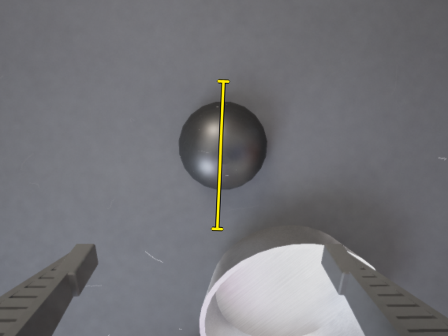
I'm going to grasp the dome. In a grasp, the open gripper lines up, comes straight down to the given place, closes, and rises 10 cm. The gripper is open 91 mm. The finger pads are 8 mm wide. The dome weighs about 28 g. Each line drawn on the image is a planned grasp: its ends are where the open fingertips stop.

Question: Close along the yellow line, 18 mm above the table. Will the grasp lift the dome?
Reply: No
